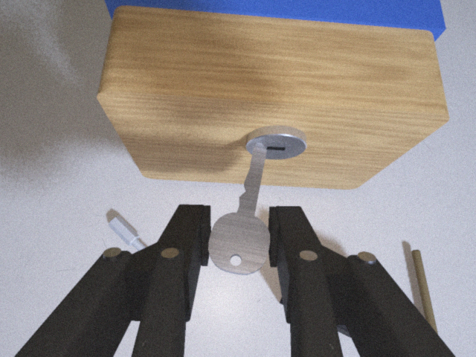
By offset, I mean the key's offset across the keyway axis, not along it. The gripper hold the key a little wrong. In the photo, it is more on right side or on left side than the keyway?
Left side

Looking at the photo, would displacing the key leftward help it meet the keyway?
No

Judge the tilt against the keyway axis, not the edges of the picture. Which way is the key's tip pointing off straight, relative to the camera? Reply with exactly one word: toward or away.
away

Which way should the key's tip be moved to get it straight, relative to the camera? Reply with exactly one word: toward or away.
toward

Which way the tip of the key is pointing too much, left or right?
It points too much to the right.

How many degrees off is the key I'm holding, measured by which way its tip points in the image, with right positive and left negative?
9°

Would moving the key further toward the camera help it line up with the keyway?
No

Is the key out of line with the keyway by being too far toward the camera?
Yes

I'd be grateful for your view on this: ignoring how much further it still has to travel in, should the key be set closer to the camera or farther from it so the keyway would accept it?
farther
